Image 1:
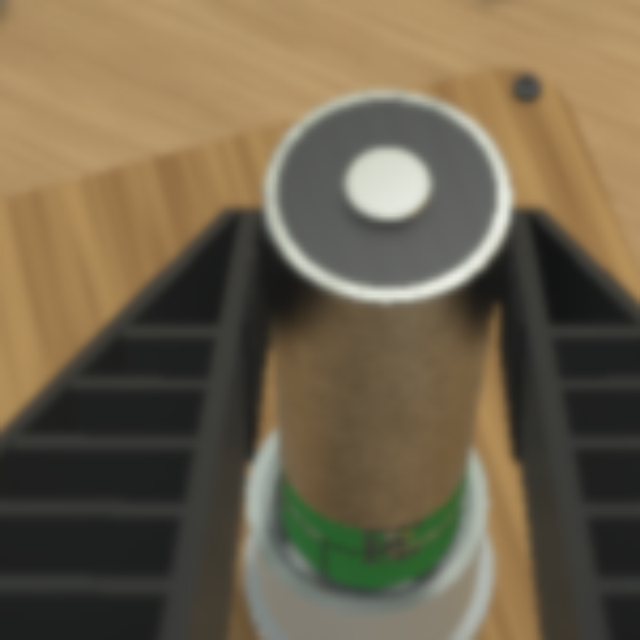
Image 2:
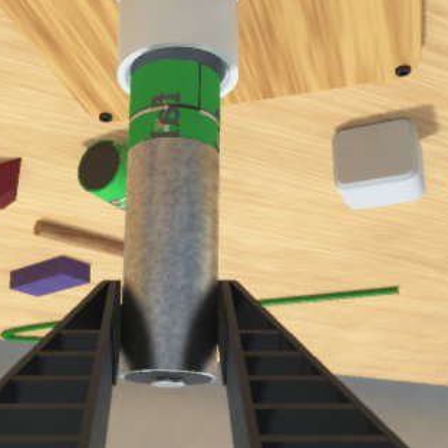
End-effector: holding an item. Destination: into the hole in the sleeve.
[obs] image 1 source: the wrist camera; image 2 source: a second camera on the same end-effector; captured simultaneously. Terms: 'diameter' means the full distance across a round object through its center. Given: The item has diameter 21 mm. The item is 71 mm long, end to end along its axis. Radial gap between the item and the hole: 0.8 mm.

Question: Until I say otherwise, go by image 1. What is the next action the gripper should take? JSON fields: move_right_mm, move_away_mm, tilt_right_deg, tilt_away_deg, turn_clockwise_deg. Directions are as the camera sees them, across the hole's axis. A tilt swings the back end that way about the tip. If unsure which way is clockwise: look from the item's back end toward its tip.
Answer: {"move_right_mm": -0.5, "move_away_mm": 1.3, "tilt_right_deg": -2, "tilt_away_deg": -2, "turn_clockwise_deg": 0}
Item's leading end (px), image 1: [371, 504]
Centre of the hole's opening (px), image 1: [367, 500]
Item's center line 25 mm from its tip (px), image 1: [376, 415]
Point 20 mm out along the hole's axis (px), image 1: [365, 436]
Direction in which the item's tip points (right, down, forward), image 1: [-0.03, 0.47, 0.88]
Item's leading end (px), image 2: [175, 81]
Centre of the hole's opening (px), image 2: [177, 77]
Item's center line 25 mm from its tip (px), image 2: [173, 182]
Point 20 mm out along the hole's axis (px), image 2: [178, 155]
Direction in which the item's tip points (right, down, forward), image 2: [0.03, -0.98, 0.22]
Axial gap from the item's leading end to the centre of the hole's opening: 2 mm
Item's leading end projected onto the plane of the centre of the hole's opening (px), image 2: [175, 74]
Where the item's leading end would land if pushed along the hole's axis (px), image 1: [371, 510]
